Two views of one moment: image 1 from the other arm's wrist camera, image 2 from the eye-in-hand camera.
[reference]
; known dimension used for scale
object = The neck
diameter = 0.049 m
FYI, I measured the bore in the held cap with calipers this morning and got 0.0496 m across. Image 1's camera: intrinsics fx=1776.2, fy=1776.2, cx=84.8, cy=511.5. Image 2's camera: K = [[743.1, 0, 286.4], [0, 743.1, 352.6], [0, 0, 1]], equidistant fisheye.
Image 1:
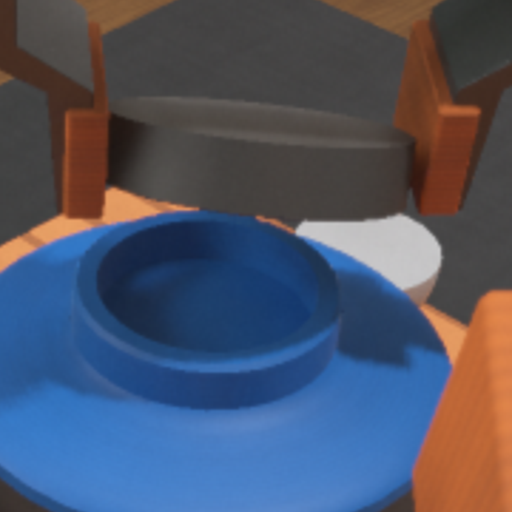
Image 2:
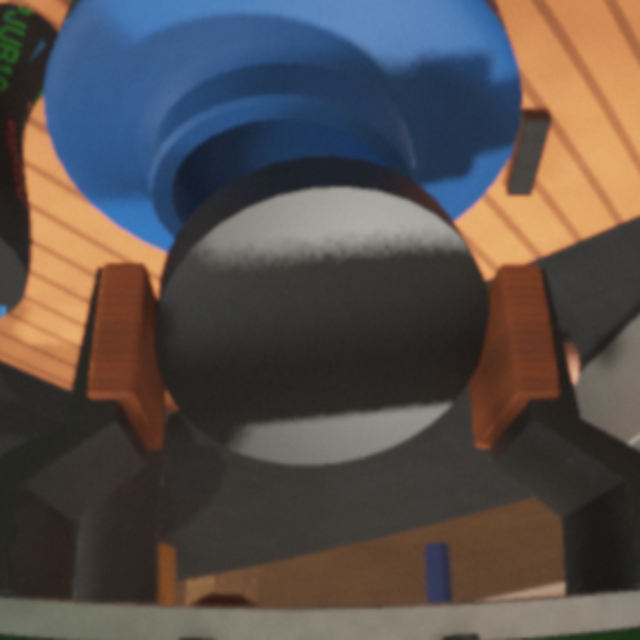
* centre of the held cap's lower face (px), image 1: (250, 190)
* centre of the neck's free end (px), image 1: (207, 283)
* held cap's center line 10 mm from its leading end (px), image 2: (324, 337)

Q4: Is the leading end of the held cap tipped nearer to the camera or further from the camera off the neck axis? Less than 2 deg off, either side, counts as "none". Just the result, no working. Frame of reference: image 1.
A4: nearer

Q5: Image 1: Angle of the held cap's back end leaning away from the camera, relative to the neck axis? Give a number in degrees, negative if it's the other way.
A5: 24
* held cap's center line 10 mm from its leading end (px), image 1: (258, 131)

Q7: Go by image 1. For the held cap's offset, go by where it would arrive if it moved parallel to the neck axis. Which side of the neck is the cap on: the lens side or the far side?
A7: the lens side

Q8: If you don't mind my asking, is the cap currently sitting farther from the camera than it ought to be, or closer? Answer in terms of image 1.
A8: closer
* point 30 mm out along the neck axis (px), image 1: (220, 137)
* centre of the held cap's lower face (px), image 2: (316, 302)
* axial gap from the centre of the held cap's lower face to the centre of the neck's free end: 20.8 mm
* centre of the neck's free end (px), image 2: (282, 200)

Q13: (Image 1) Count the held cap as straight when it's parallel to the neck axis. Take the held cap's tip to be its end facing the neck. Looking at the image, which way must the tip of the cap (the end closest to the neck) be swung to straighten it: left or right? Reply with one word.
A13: right
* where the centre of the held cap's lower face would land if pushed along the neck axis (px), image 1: (240, 289)
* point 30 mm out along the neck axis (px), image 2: (281, 344)
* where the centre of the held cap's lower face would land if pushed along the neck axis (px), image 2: (314, 208)

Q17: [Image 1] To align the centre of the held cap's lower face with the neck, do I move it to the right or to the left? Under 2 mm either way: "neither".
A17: left

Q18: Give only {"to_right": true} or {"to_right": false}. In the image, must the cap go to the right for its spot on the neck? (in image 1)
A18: {"to_right": false}

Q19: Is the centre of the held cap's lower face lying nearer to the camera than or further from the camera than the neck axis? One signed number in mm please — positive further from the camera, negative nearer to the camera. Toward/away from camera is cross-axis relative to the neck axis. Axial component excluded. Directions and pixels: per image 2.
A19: 2.1

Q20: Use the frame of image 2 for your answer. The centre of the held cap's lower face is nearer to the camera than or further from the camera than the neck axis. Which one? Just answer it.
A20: further
